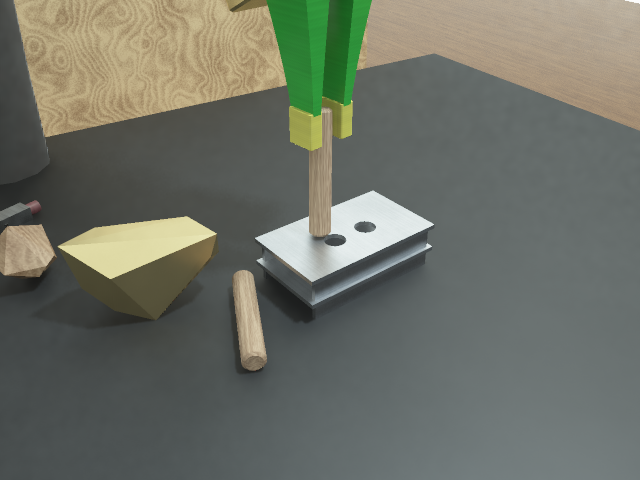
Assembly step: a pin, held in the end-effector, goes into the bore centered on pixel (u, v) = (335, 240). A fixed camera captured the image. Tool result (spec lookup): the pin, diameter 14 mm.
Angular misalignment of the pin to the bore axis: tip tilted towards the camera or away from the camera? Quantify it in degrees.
towards, 11°

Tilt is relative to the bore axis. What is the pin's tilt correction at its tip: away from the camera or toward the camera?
The tip needs 11° away from the camera.

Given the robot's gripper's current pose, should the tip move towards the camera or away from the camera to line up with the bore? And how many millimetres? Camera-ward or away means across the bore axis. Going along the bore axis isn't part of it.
towards, 5.5 mm

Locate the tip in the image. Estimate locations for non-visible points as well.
(319, 233)

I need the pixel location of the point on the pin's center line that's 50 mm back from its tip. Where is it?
(320, 157)

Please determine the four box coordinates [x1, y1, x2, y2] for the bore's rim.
[323, 234, 346, 246]

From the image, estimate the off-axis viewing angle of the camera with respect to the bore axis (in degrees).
57°

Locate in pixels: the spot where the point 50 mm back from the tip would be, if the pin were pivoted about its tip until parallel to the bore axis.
(319, 162)

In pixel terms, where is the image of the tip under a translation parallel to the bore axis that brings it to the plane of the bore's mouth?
(319, 235)

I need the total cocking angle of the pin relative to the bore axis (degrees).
11°
